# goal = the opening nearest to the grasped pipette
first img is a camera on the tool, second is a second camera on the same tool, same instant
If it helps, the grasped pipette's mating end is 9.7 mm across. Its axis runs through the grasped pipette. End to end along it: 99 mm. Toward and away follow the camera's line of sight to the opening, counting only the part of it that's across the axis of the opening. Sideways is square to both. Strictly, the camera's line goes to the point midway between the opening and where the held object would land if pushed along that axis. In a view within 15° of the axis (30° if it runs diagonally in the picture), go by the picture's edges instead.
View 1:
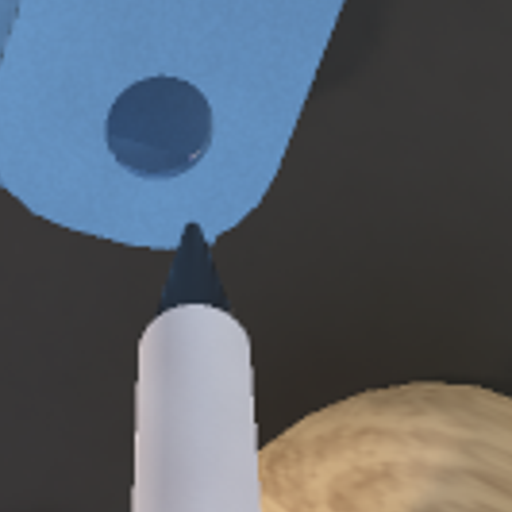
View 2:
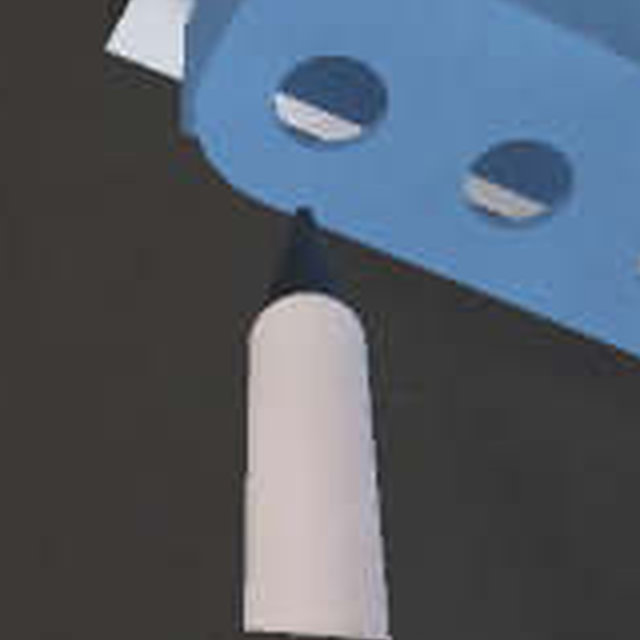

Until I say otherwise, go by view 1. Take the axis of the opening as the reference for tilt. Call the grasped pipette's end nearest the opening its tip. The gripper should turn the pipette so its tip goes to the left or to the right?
So the tip goes to the left.
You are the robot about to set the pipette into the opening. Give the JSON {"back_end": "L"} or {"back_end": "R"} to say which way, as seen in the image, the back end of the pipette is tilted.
{"back_end": "L"}
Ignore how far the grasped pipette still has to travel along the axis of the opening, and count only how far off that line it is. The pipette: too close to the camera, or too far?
Too far
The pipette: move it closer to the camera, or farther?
Closer
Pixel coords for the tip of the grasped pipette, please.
x=192, y=229
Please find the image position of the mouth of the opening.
x=160, y=128
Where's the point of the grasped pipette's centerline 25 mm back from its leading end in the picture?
x=194, y=334
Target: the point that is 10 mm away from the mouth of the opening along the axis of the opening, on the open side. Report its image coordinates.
x=172, y=155
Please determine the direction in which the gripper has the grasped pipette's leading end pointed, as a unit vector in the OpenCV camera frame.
[-0.03, -0.50, 0.87]
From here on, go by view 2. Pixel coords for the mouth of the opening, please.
x=331, y=104
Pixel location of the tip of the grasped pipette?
x=303, y=214
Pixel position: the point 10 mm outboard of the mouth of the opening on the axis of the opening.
x=335, y=150
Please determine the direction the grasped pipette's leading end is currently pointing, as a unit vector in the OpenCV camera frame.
[-0.03, -0.50, 0.87]
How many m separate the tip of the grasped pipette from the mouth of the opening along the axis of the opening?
0.023 m
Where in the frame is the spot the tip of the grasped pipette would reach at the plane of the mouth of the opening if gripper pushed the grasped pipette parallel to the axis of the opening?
x=295, y=102
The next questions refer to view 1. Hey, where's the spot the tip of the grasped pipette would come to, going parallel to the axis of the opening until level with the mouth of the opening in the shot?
x=161, y=160
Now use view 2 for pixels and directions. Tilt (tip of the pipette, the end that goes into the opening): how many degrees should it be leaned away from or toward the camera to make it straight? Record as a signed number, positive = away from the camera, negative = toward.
-10°
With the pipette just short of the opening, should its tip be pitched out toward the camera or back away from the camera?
Out toward the camera
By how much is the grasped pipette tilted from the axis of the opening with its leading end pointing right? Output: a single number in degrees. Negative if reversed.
+1
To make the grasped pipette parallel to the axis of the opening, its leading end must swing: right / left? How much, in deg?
1° left
